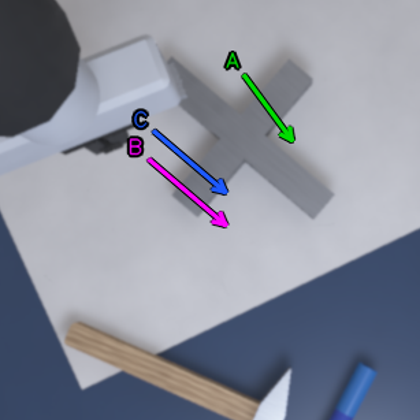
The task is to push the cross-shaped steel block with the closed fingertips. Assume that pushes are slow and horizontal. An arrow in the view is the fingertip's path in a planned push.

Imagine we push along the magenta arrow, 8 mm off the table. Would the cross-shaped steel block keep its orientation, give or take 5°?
No
